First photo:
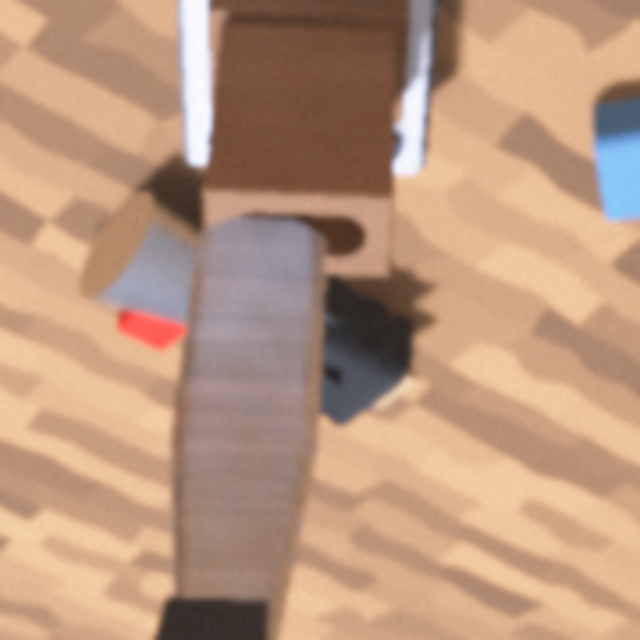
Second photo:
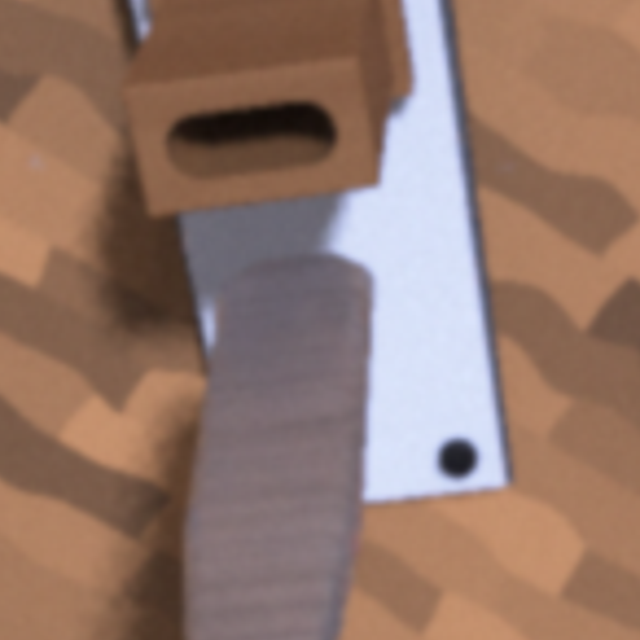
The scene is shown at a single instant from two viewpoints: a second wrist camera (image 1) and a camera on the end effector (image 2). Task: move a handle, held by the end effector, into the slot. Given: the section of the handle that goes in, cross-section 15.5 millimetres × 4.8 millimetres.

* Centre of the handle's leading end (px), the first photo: x=263, y=227
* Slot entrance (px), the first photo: x=298, y=234
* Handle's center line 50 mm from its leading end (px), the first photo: x=240, y=482
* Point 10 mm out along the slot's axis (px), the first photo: x=295, y=286
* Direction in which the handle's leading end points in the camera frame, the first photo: [0.00, -0.68, 0.74]
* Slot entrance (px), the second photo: x=251, y=140
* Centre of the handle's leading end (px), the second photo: x=298, y=268
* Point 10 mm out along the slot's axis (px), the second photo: x=241, y=173
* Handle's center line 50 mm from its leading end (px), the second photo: x=268, y=579
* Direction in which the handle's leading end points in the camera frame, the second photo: [0.00, -0.68, 0.74]
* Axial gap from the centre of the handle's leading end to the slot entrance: 10.9 mm
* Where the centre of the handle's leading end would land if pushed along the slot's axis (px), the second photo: x=307, y=228
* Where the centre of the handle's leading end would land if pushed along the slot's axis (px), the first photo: x=267, y=171
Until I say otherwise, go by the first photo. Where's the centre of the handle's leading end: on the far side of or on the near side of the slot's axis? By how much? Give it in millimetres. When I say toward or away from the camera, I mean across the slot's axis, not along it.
Near side, 9.7 mm
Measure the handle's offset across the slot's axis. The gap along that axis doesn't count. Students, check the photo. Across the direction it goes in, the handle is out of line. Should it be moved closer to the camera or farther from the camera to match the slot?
Farther
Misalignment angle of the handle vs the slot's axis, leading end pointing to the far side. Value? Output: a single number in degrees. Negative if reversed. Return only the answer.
9
